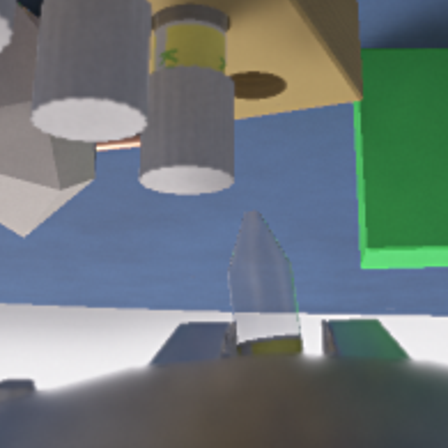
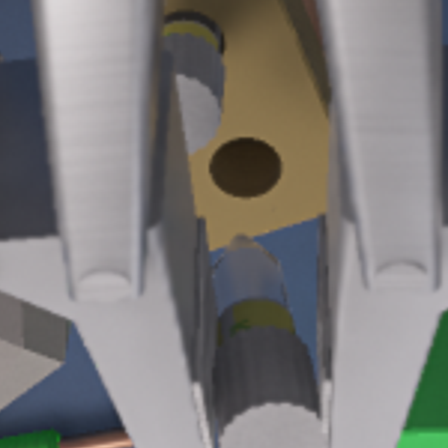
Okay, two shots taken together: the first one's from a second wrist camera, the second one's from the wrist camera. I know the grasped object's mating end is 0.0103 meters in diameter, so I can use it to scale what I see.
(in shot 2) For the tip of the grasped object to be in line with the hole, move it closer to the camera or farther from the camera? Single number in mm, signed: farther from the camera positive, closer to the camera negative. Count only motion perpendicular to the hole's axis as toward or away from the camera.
0.8

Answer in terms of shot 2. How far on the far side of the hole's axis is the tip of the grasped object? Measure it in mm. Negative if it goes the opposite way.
-0.8

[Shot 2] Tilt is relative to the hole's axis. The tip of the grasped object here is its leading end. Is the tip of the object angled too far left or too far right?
Too far left

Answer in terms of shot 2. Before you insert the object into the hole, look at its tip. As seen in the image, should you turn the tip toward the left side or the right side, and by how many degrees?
The right side, 6.5 degrees

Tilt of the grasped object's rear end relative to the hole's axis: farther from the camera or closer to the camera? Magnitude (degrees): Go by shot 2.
closer, 1.0°

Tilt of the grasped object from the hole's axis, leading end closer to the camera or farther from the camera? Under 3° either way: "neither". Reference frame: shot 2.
neither
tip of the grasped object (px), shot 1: (252, 213)
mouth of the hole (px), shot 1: (252, 86)
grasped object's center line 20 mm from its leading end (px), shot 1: (268, 335)
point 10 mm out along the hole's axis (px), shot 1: (252, 140)
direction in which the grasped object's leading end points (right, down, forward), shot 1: [-0.14, -0.96, 0.22]
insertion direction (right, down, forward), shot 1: [-0.03, -0.97, 0.22]
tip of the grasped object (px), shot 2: (240, 241)
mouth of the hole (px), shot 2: (245, 168)
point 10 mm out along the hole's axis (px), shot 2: (244, 200)
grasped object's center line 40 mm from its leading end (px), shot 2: (271, 427)
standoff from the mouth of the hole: 22.7 mm
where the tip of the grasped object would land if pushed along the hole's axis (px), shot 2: (244, 163)
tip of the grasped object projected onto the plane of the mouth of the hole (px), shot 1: (250, 84)

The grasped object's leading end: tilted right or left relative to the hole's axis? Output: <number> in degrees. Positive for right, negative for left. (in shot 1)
-6.6
